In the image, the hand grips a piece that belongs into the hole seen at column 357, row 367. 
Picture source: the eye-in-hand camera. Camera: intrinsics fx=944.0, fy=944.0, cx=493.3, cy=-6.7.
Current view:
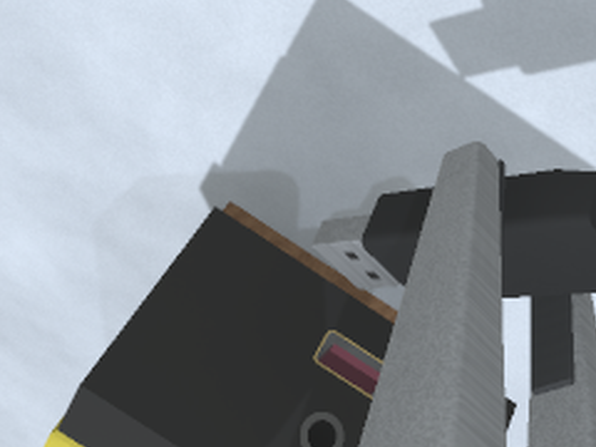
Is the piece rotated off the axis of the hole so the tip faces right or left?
Left
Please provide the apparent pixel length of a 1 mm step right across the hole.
6.3
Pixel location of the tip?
x=340, y=255
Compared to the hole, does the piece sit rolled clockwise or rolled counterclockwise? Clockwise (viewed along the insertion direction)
Counterclockwise
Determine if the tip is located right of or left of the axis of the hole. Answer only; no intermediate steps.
Left
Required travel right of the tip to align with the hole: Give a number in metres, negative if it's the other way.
0.0078
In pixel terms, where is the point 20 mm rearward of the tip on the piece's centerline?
x=443, y=244
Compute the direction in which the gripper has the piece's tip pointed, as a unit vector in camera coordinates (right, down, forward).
[-0.81, 0.22, 0.54]
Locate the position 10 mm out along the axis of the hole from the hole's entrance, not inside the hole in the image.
x=382, y=344
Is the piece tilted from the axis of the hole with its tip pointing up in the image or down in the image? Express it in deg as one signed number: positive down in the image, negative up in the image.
-11
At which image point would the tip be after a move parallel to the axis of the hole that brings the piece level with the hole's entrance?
x=318, y=280
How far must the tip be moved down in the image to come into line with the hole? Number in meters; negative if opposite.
0.0122
